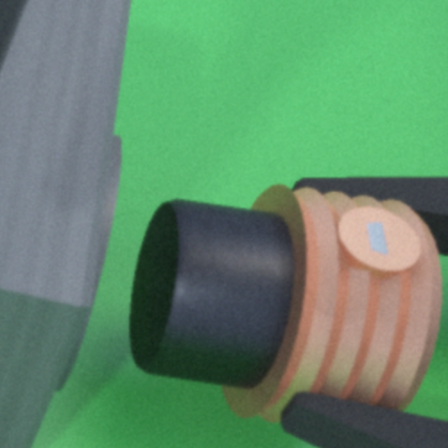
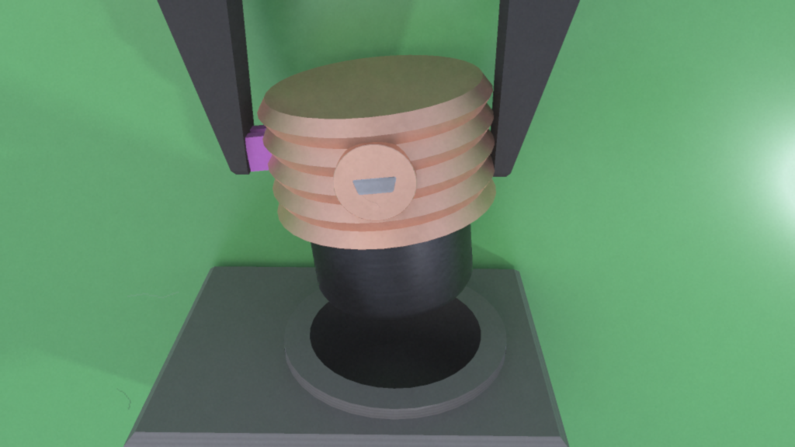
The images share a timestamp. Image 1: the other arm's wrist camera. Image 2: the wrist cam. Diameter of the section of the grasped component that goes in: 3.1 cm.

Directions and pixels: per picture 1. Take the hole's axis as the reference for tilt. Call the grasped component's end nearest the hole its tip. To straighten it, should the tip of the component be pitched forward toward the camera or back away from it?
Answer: The tip should be pitched back away from the camera.
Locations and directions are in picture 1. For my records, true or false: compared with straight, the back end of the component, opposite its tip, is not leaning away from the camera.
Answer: False
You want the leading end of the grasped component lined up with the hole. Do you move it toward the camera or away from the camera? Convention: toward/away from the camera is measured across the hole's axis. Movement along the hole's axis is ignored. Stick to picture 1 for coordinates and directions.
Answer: Toward
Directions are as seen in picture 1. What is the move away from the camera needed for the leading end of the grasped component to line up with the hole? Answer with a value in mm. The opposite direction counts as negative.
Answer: -1.4
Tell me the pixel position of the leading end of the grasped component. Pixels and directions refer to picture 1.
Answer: (152,285)
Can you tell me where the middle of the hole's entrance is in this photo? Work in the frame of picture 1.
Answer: (86,263)
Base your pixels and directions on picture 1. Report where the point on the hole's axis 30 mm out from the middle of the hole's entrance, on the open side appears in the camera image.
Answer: (261,302)
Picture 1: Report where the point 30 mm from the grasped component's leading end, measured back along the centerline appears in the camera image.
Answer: (327,311)
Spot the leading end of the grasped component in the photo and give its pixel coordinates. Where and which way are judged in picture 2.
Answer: (395,276)
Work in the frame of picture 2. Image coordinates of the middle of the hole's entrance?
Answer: (395,329)
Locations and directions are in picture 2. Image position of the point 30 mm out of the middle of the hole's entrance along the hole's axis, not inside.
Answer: (396,199)
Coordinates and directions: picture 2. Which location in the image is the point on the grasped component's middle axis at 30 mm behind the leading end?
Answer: (379,135)
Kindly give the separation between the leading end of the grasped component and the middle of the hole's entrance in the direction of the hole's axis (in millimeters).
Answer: 11.9 mm
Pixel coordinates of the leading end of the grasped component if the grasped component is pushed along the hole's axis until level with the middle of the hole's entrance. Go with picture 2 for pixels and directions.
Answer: (395,323)
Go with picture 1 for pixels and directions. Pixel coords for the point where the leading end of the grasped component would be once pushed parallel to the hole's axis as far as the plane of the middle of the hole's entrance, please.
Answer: (83,269)
